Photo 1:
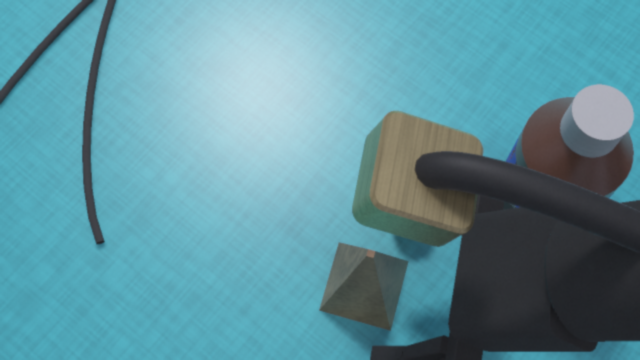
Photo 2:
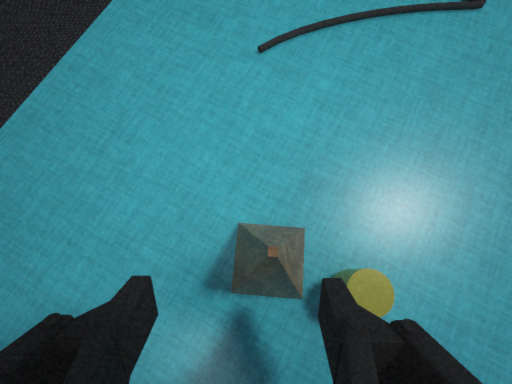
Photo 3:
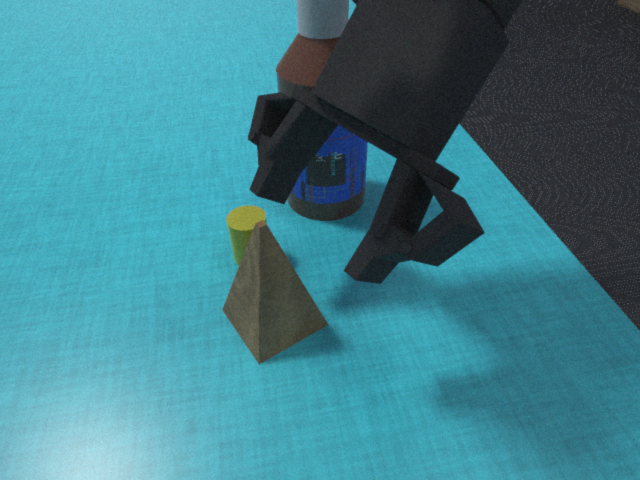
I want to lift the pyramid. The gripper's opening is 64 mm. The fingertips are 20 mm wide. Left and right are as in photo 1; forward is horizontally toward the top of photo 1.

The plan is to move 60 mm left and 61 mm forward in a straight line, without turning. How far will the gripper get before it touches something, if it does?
All the way
